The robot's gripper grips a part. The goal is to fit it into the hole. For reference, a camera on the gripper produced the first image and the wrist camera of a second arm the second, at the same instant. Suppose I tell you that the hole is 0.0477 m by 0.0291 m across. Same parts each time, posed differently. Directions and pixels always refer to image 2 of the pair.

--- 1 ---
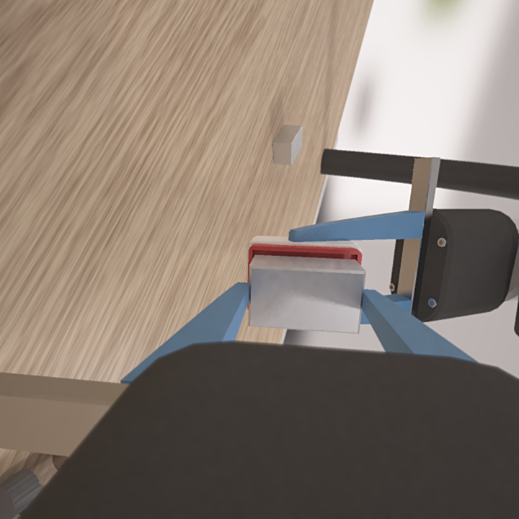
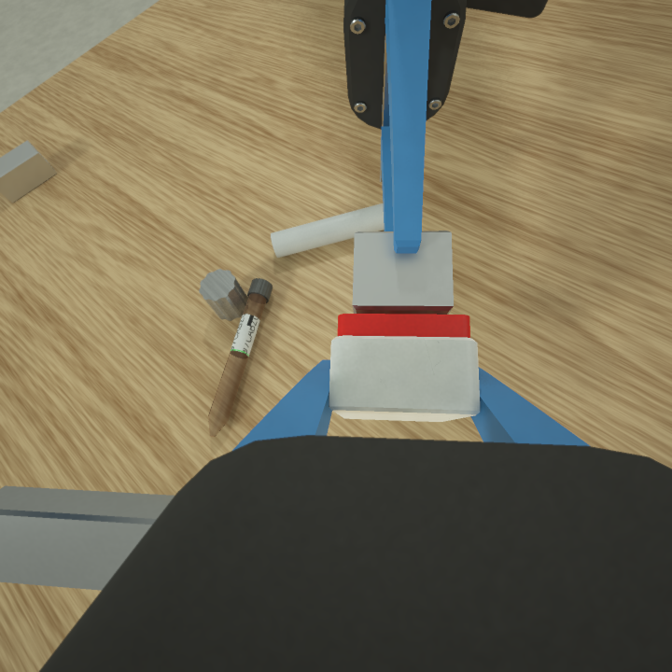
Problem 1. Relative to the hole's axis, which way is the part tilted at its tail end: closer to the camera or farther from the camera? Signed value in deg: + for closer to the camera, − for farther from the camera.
0
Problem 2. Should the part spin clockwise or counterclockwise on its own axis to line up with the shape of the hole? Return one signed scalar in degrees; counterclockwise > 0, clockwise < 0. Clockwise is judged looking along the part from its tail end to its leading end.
0
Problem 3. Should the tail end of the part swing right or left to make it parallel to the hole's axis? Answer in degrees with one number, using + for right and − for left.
0
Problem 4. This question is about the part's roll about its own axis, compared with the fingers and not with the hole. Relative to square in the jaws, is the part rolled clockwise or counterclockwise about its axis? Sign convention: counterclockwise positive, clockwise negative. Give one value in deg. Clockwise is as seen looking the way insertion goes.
0
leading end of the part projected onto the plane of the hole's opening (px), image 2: (397, 338)

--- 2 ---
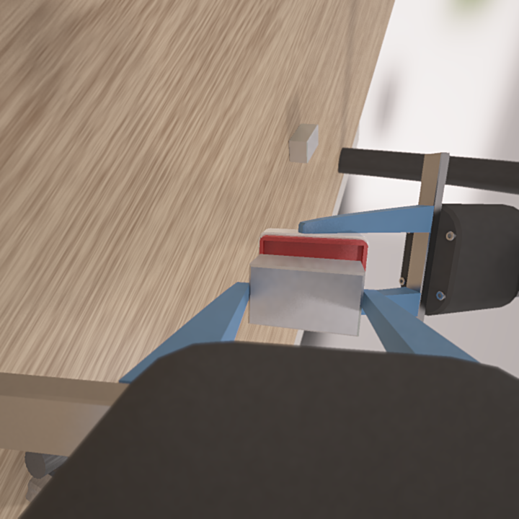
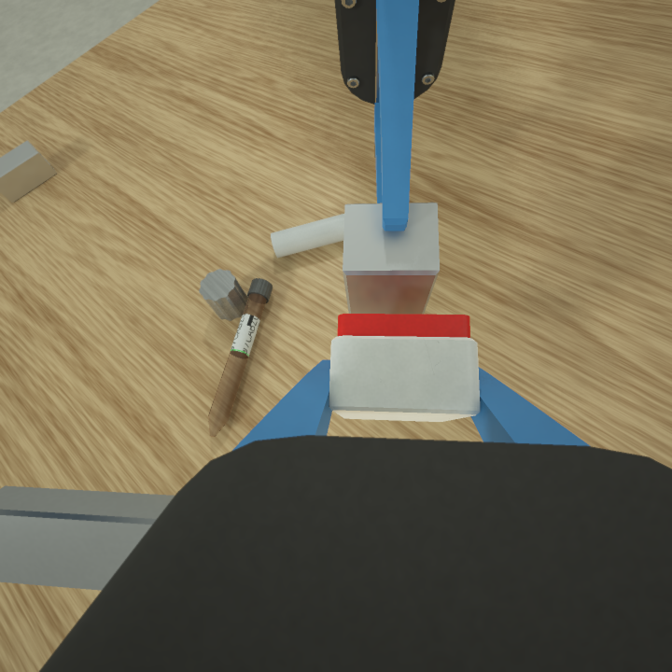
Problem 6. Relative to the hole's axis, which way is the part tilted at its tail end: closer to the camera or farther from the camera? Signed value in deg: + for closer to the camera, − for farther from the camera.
-3
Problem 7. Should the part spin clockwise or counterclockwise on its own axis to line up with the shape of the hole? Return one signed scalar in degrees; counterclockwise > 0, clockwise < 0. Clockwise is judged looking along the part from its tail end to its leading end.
0
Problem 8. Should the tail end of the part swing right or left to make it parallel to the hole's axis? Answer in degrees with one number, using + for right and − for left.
0
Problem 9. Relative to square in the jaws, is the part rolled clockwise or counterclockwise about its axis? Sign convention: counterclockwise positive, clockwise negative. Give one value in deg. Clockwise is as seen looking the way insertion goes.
0
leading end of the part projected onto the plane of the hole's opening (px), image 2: (386, 338)

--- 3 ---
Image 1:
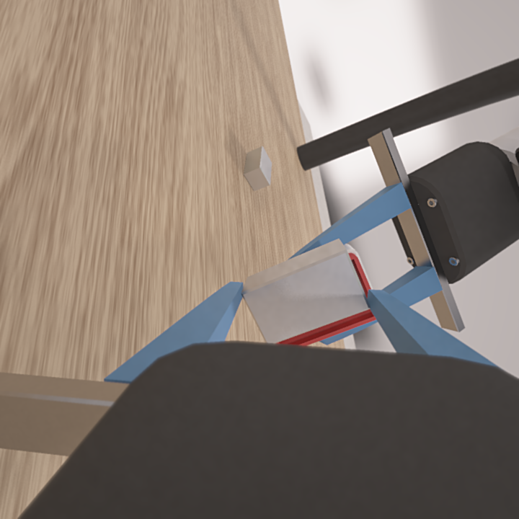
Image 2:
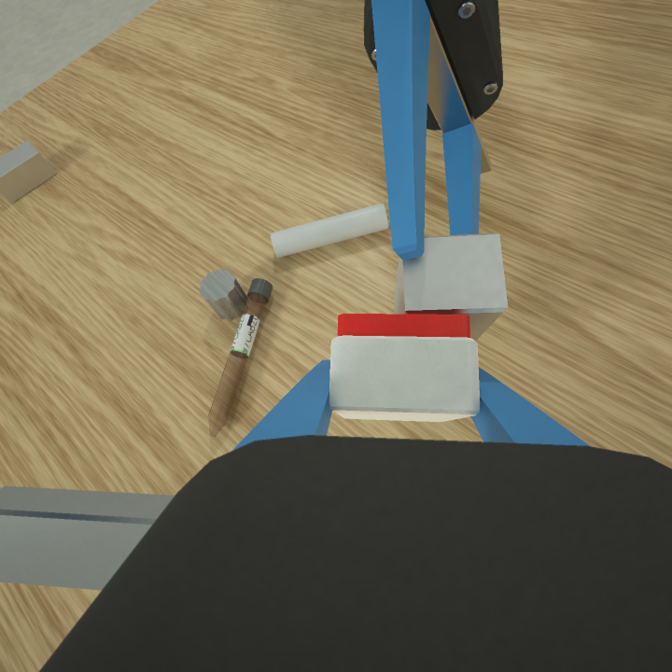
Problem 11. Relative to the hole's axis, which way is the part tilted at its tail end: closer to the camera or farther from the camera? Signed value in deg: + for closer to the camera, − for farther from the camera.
-1
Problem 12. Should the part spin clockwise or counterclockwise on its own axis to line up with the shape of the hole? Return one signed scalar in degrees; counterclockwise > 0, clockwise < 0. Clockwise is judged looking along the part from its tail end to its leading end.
0
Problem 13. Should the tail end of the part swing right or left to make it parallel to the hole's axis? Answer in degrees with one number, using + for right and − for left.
+2
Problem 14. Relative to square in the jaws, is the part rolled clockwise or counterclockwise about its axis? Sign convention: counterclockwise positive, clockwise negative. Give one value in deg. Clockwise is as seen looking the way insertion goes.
+27
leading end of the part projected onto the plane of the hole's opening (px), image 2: (442, 339)

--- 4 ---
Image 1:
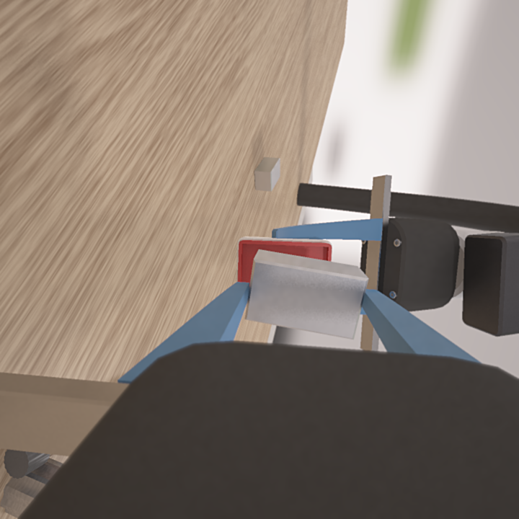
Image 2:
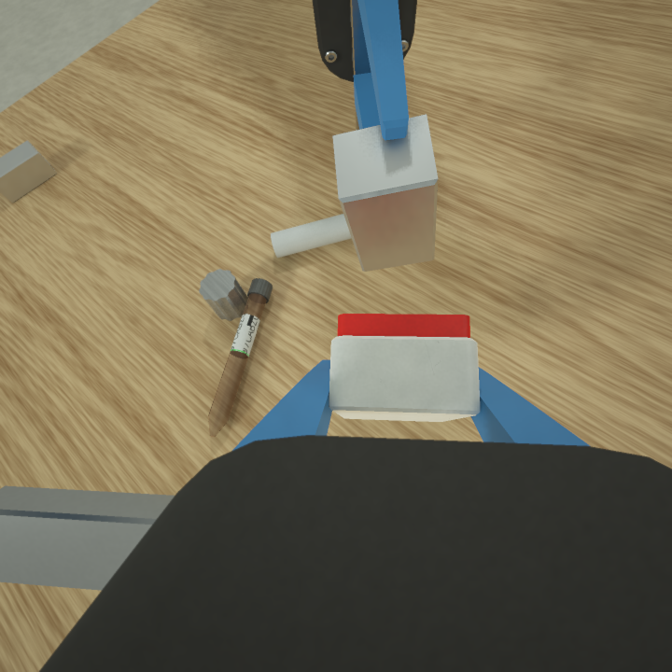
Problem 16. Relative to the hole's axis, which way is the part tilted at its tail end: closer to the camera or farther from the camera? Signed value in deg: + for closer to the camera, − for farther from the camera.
-3
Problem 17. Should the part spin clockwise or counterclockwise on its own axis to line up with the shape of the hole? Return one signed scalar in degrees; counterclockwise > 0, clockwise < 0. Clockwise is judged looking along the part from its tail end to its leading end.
+7
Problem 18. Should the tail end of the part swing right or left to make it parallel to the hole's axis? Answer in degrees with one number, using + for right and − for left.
+7
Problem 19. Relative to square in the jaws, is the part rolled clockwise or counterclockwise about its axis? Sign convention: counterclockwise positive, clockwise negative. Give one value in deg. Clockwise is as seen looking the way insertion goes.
-7
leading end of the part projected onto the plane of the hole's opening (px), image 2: (393, 332)
